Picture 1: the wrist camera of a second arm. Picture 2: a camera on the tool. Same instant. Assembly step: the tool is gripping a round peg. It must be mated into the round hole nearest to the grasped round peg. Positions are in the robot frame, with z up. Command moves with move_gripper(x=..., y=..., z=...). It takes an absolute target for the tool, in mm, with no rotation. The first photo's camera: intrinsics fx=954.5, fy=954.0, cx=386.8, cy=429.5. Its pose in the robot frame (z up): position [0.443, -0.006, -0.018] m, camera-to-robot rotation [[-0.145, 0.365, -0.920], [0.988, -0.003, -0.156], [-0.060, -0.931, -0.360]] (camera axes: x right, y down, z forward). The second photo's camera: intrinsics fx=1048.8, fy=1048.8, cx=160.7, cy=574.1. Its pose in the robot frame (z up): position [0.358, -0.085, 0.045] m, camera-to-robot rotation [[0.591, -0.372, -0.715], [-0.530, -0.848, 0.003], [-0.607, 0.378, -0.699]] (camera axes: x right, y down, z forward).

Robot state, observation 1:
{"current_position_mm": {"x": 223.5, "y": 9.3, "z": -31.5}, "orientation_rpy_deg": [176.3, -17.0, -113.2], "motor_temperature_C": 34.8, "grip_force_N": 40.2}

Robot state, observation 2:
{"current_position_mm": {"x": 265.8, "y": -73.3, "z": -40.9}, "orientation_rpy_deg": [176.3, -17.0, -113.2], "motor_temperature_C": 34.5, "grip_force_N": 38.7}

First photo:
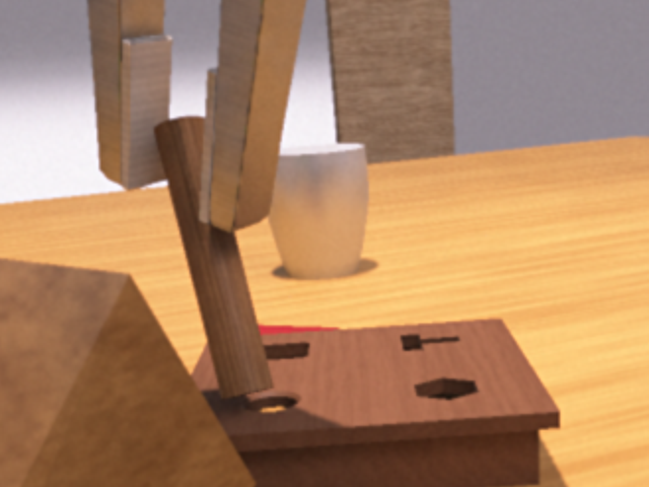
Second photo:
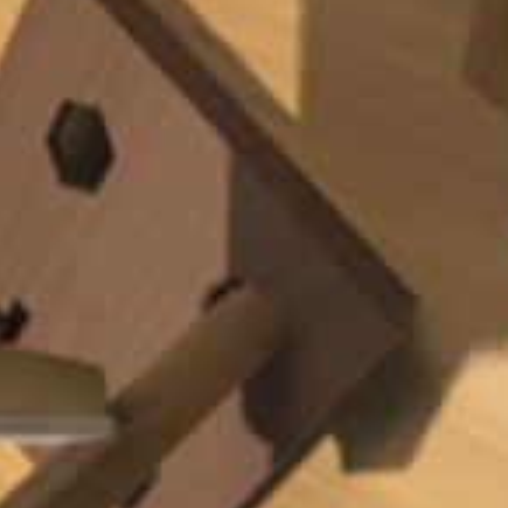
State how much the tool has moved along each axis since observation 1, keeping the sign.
{"x": 42.3, "y": -82.6, "z": -9.4}
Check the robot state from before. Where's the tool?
{"x": 265.8, "y": -73.3, "z": -40.9}
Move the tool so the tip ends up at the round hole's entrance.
move_gripper(x=260.4, y=-70.6, z=-44.3)
